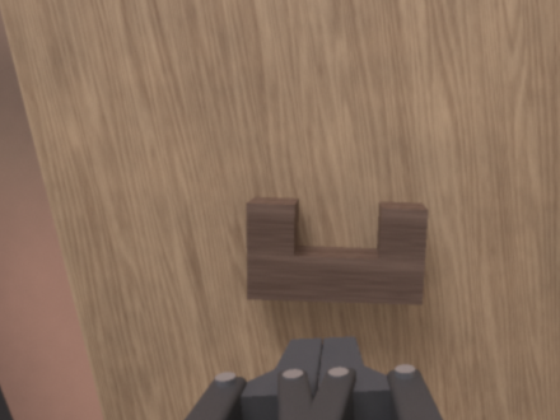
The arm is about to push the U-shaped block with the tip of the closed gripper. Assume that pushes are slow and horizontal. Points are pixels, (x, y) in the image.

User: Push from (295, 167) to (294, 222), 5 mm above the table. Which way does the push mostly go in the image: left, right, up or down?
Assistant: down

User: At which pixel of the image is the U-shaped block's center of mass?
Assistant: (337, 257)

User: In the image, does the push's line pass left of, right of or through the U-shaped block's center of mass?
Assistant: Left of it

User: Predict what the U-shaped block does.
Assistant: It slides, and turns counterclockwise by about 20° (seen from above).
